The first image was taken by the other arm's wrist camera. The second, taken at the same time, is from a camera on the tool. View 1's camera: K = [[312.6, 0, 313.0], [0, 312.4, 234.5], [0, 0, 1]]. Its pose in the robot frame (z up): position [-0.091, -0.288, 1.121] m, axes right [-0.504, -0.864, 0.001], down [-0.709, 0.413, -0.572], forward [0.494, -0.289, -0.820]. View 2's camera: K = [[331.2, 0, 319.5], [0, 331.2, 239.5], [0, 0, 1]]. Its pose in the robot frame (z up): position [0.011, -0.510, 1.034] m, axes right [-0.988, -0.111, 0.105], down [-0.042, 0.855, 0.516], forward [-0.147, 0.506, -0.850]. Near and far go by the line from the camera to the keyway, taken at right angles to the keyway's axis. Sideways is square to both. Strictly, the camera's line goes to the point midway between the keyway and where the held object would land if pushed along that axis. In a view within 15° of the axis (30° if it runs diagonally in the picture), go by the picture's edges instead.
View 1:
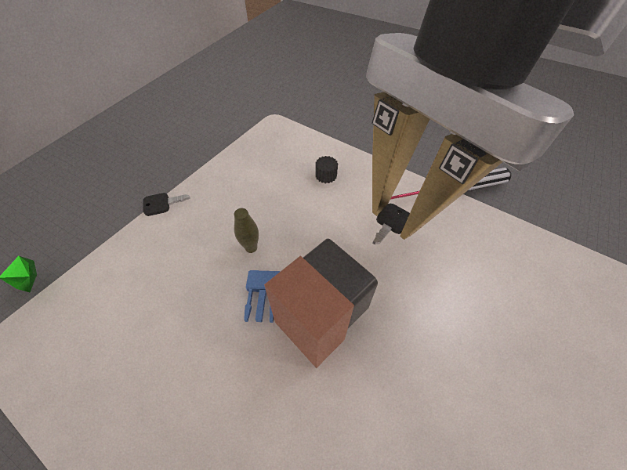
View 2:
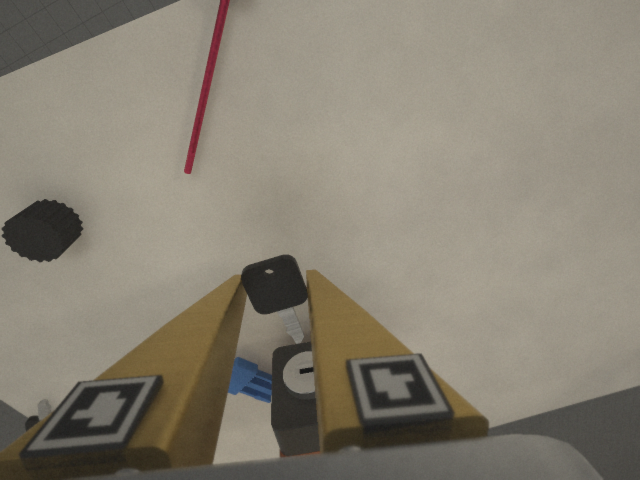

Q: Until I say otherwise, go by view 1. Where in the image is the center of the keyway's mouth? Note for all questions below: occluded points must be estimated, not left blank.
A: (349, 267)
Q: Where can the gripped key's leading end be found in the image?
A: (373, 242)
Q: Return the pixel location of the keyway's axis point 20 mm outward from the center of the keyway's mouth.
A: (367, 251)
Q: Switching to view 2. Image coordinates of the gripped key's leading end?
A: (298, 341)
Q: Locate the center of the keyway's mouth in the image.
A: (306, 370)
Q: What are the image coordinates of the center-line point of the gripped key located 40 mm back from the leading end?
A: (268, 270)
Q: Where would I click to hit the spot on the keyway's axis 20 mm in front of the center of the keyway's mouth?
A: (300, 344)
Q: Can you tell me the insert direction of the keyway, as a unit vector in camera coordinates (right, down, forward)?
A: [0.12, 0.84, 0.53]
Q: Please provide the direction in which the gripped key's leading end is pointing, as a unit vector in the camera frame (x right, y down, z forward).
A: [0.27, 0.85, 0.44]
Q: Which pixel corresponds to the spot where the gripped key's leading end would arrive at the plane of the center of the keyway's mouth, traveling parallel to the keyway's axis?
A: (306, 377)
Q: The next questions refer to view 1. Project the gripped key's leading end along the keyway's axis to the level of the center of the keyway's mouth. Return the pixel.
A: (349, 264)
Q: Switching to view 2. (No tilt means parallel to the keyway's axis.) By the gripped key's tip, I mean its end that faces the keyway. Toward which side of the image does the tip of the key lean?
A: Right
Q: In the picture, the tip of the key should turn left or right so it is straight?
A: left
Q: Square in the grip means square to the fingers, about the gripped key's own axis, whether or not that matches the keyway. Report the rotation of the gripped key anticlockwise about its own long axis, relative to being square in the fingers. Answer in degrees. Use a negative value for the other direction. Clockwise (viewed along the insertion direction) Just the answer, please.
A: 1
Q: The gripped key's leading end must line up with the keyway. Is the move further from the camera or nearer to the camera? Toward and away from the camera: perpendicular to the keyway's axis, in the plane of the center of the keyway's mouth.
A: further
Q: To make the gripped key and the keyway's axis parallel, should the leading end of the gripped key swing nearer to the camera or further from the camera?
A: further
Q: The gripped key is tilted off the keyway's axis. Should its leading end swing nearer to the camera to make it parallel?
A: no
